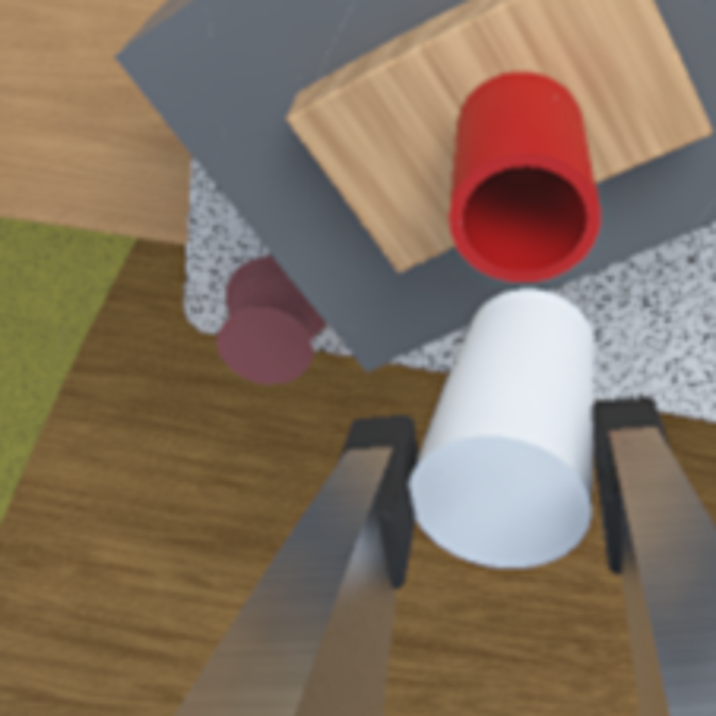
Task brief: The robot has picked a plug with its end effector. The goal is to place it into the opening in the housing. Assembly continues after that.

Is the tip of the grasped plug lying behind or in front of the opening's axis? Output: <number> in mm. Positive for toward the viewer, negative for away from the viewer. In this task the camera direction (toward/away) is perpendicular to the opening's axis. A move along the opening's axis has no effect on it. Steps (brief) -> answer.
Leading end at (531, 343), opening at (524, 220)
Gap along the axis ≈ 40.4 mm
Pushed straight in, it lands at (526, 230)
Its miss has a component of 10.7 px away from the viewer
Scale that way ≈ 3.87 px/mm
Offset = 10.7 / 3.87 = 2.8 mm
Answer: -2.8

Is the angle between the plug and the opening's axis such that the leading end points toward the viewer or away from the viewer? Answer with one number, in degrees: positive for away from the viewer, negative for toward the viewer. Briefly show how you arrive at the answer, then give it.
If it were straight, the plug would be seen about 38° from end-on
It's seen about 35° from end-on
Its rear end leans 38 - 35 = 3° toward the viewer, so its leading end points away from the viewer
Answer: 3

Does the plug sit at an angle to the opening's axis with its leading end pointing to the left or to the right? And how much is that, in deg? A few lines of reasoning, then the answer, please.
Leading end at (531, 343)
30 mm back along its center line: (510, 448)
If it were straight, that would be at (537, 457)
The difference has a component of 26.4 px to the left
At about 6.15 px/mm, that's 26.4 / 6.15 = 4.3 mm
Its rear end leans asin(4.3 / 30) = 8° that way, so its leading end points to the right
Answer: Right, 8°
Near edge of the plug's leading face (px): (529, 290)
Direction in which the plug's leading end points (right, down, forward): [0.11, -0.67, 0.73]
